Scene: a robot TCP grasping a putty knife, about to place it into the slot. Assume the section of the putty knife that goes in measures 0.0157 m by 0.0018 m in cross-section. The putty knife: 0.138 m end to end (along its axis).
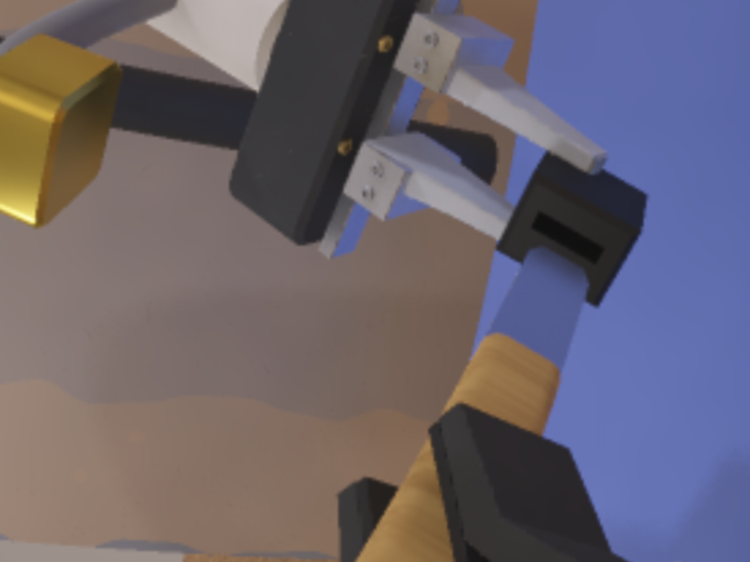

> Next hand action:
It's lined up and straight, so push it straight in.
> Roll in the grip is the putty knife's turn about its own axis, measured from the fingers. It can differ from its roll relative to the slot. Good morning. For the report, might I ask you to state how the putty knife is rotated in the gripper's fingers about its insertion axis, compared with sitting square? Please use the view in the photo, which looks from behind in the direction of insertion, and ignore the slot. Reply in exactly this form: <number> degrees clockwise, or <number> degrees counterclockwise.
18.6 degrees counterclockwise
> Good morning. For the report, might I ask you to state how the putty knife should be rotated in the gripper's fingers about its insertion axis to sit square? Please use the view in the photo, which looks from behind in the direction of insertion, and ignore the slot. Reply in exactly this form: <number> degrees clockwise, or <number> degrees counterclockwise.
18.6 degrees clockwise
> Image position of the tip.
(562, 258)
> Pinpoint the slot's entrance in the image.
(567, 237)
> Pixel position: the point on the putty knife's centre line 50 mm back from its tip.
(525, 349)
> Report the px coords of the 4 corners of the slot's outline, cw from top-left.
(539, 210), (605, 248), (595, 265), (530, 227)
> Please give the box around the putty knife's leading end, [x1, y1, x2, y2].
[541, 245, 583, 271]
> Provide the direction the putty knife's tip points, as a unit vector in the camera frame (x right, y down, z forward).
[0.51, -0.41, 0.76]
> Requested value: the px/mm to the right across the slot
4.0
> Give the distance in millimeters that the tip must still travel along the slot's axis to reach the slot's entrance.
16 mm
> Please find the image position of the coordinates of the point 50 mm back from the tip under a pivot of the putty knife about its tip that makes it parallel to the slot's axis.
(524, 349)
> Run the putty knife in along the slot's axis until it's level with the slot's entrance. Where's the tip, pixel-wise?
(570, 236)
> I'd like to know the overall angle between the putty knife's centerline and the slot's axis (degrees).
0.1°
